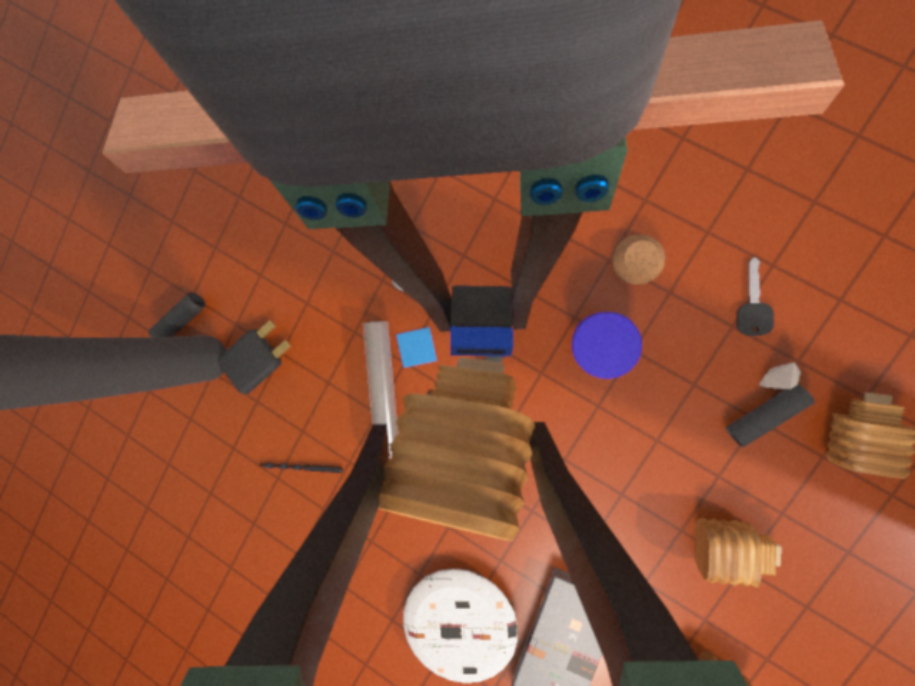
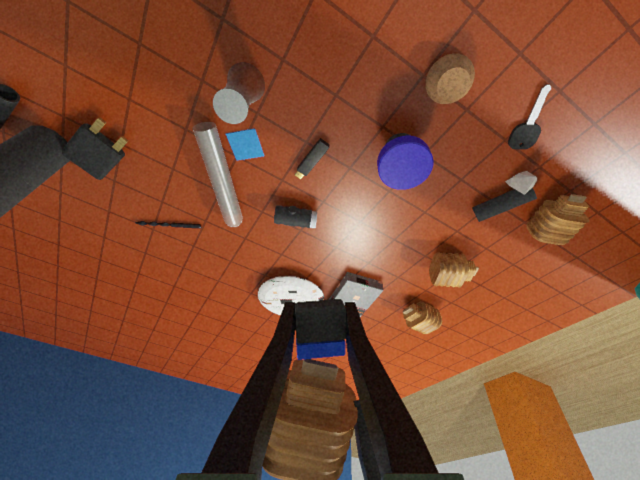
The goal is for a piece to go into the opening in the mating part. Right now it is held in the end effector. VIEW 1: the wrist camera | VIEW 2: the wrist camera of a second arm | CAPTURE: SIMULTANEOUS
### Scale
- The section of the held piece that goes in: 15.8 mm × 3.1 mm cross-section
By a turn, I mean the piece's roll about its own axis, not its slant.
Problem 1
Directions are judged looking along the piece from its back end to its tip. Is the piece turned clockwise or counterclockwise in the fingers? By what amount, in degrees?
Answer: counterclockwise, 12 degrees
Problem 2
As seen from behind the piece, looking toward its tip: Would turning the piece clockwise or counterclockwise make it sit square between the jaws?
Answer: clockwise
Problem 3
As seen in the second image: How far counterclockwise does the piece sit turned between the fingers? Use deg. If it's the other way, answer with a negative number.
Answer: -12
